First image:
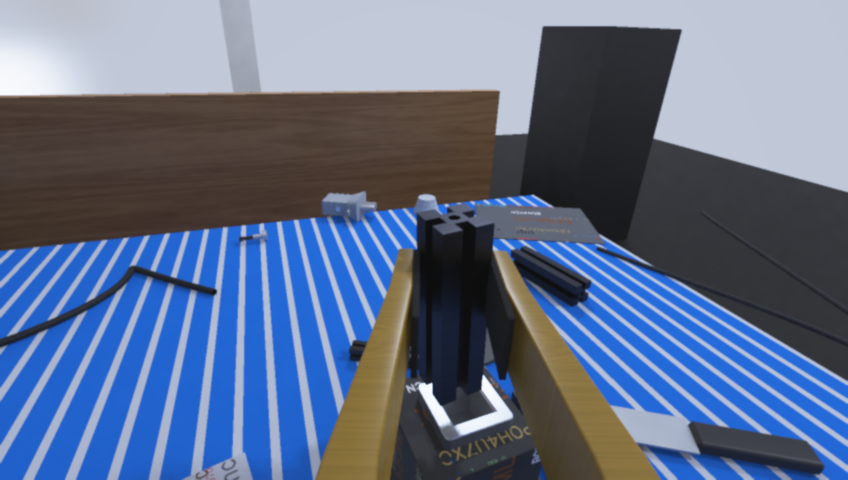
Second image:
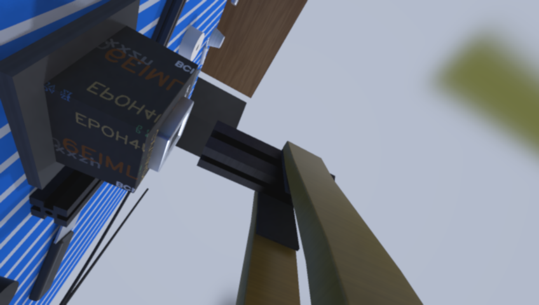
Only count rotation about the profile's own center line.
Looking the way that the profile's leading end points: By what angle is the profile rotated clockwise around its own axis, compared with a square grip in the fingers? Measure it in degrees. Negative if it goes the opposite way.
-26
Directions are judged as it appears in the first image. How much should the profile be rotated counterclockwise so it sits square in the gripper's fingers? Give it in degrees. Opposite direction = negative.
-26
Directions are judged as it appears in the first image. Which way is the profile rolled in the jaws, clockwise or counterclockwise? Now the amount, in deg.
counterclockwise, 26°
